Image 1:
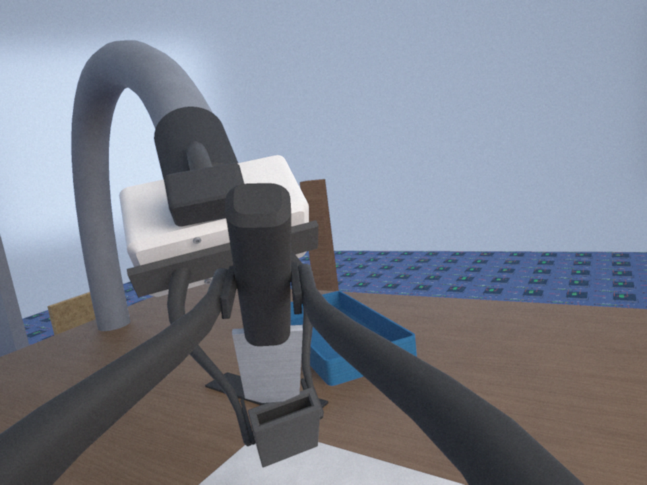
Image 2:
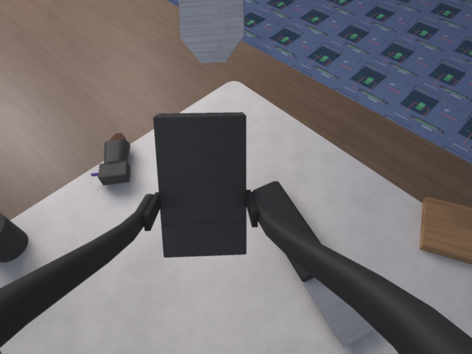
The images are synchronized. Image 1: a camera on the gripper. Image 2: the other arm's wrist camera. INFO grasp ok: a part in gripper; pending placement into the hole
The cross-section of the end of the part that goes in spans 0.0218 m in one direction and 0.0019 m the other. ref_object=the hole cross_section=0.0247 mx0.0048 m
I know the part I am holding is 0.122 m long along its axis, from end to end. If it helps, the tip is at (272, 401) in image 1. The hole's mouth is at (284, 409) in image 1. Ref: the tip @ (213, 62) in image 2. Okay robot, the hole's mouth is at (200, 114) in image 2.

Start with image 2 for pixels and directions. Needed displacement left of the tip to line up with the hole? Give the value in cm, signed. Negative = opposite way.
0.49
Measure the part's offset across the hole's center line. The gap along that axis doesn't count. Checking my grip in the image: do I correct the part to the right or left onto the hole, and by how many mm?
Left, 4.9 mm
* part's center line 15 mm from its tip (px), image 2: (211, 14)
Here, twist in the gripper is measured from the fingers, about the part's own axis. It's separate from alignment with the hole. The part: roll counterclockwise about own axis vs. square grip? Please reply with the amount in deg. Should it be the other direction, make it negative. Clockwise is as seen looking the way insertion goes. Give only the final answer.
0
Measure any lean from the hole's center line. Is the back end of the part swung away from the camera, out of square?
Yes
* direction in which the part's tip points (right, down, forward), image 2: [0.02, 0.97, 0.22]
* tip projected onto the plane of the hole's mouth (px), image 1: (274, 416)
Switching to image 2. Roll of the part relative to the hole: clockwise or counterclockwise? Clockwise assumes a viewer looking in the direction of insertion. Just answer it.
clockwise
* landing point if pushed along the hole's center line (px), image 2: (214, 113)
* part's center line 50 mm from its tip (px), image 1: (268, 347)
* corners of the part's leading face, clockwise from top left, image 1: (262, 400), (283, 399), (283, 401), (262, 402)
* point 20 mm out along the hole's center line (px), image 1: (282, 391)
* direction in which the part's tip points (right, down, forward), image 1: [-0.06, 0.62, 0.78]
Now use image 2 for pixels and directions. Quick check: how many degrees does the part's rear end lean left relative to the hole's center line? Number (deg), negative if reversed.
1
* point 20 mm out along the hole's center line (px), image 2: (198, 53)
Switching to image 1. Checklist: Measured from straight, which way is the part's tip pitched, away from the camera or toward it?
The tip is pitched 3° away from the camera.
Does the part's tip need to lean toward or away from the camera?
It needs to lean toward the camera.
